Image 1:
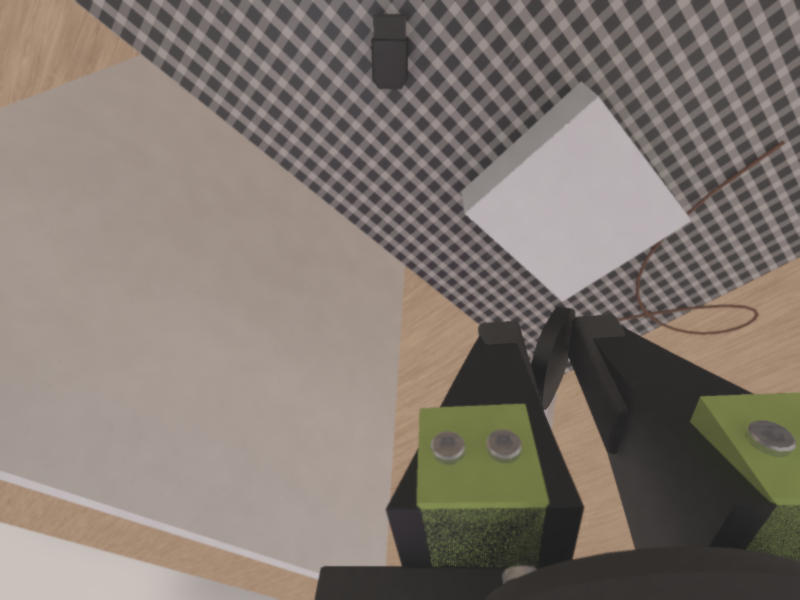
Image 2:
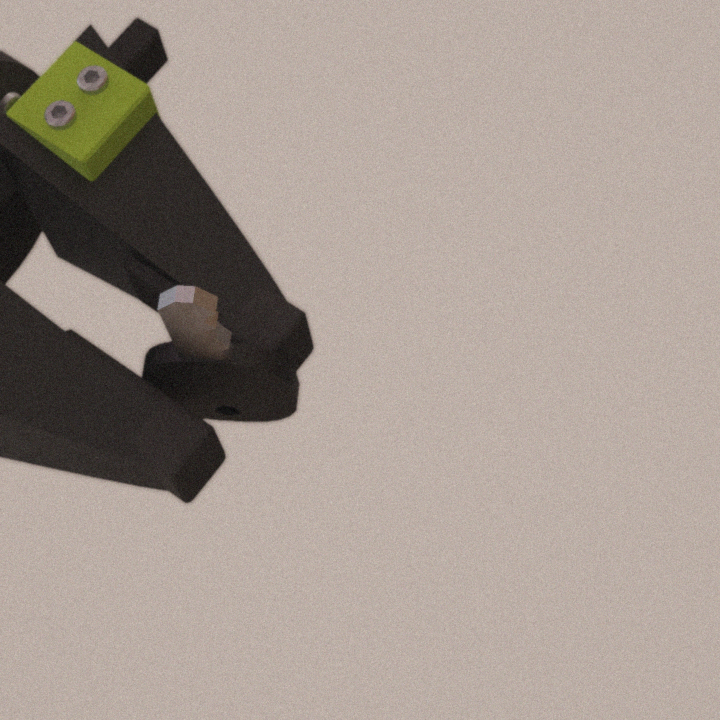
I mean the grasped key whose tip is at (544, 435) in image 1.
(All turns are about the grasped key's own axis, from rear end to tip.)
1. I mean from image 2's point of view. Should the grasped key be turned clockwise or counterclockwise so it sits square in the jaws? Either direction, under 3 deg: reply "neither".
Clockwise
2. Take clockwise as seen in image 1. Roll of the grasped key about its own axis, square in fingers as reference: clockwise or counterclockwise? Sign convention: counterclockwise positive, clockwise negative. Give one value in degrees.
-31
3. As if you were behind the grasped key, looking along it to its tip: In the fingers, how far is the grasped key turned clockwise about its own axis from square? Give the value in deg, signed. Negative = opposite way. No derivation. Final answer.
31
